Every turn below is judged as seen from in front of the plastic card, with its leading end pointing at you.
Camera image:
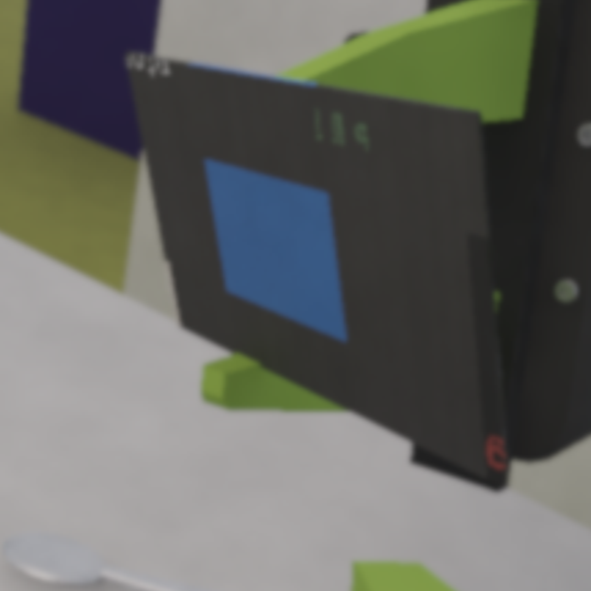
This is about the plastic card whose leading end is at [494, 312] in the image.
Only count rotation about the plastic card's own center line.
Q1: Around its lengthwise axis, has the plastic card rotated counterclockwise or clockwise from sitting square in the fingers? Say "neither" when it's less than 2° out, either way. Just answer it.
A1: counterclockwise
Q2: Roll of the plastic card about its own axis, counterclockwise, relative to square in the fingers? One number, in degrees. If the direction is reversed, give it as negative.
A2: 15
